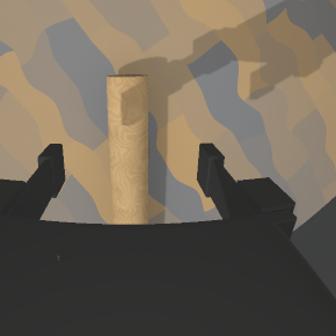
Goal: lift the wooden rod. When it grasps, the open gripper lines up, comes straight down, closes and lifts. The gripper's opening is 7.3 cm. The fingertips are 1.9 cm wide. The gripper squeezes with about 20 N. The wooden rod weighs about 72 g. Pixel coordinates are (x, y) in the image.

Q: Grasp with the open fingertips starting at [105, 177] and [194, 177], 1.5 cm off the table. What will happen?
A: It's held firmly, and lifts cleanly.
